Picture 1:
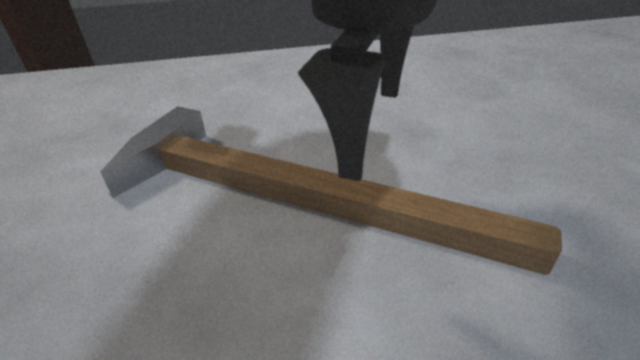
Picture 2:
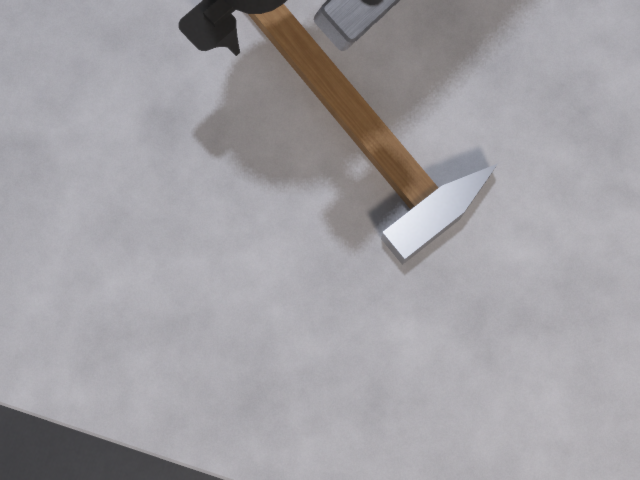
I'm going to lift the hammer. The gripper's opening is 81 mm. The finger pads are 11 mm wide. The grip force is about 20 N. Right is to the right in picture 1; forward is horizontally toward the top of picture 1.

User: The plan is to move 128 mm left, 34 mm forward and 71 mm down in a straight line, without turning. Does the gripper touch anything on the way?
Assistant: Yes.
